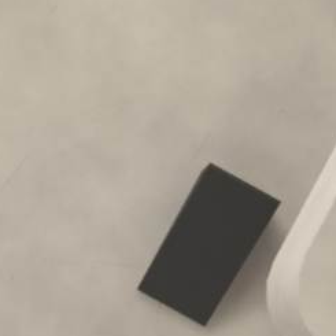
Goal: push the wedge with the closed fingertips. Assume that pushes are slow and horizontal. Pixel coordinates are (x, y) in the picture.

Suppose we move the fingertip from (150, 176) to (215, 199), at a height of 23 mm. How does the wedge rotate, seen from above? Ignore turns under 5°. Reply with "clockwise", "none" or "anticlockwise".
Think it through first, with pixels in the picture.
In the picture, it goes mostly right.
The center of mass is at (215, 230).
The push's line passes above the center of mass.
Pushing right, above the center of mass, turns it clockwise.
Answer: clockwise
